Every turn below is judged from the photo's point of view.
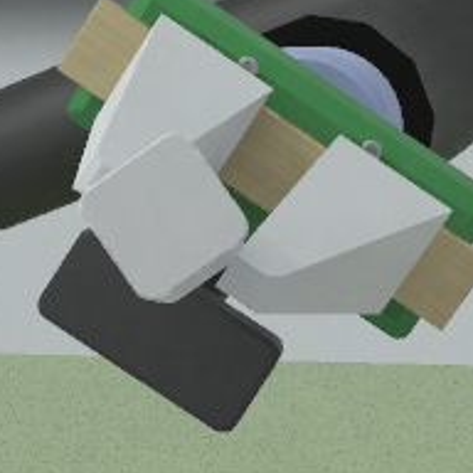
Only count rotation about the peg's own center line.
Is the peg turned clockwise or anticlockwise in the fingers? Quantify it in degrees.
Clockwise, 20.5°
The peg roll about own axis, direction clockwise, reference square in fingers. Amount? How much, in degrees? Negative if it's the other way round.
20.5
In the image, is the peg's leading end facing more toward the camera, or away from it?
Toward
